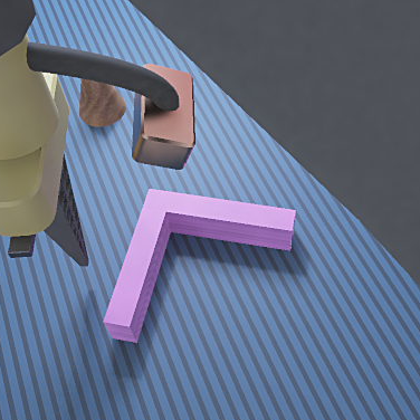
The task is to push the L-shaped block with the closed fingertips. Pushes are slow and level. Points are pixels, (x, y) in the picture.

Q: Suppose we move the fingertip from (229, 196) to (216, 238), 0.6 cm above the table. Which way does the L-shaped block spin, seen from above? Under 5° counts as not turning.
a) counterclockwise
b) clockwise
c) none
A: b
